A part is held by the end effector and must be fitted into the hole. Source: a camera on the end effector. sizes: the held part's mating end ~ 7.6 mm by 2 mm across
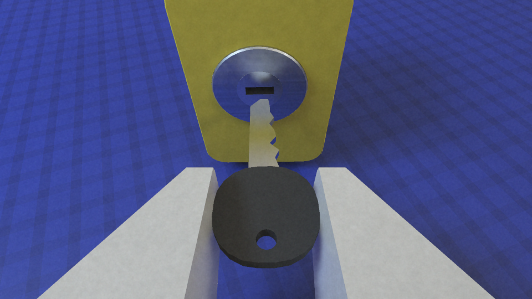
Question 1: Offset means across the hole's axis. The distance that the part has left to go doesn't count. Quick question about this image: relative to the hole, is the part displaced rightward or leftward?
It's displaced rightward.
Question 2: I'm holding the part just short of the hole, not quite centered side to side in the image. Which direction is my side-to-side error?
Rightward.
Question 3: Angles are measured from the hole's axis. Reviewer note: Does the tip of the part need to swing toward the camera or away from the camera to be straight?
The tip needs to swing 2° toward the camera.
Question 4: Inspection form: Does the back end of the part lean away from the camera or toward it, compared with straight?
The back end leans 2° toward the camera.
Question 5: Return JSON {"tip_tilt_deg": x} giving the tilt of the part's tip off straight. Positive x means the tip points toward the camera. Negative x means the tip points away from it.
{"tip_tilt_deg": -2}
